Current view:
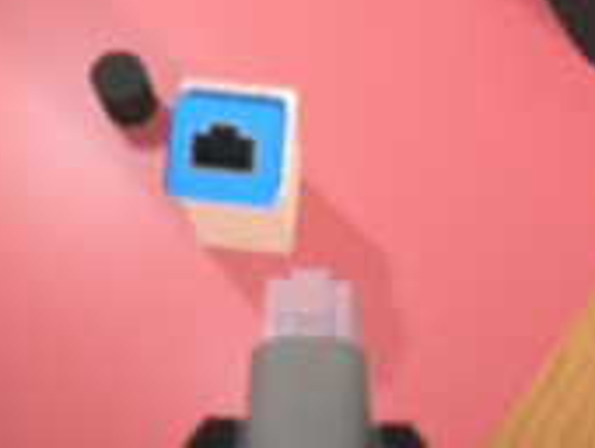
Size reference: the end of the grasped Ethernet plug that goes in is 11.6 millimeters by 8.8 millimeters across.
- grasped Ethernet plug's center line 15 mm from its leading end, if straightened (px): [301, 330]
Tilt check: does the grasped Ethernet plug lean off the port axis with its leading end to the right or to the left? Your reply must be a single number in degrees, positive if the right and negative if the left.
-2.3
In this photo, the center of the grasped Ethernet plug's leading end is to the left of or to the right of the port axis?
right
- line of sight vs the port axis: 12.5°
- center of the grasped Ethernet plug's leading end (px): [307, 295]
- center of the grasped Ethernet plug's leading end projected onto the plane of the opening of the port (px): [319, 212]
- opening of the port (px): [222, 152]
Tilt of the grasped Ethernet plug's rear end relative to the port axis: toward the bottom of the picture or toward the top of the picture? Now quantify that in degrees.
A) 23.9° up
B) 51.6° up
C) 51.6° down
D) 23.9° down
D
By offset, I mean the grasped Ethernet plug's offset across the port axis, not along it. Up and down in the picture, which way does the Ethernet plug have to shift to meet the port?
Up
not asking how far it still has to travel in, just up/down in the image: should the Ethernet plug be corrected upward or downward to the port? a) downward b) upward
b
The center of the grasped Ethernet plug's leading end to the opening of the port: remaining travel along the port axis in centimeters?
Hard to tell from nearly end-on: probably 3.70 to 5.70 cm. A look from the side would settle it.
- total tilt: 24.1°
